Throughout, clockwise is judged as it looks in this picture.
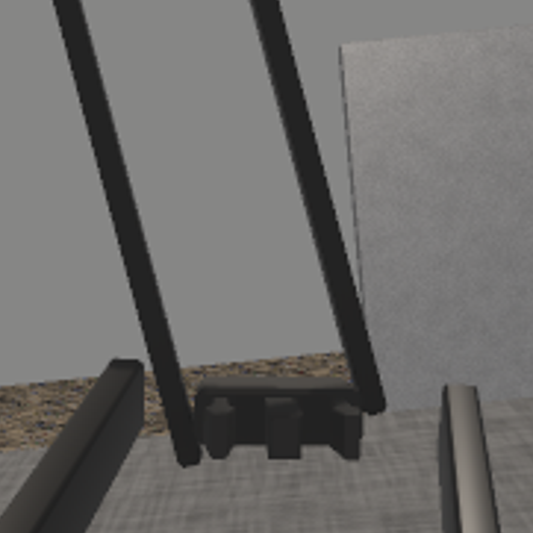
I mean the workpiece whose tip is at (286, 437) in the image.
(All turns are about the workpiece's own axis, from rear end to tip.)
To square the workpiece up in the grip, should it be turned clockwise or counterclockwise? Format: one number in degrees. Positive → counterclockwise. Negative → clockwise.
+16
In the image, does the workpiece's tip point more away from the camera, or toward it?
Toward
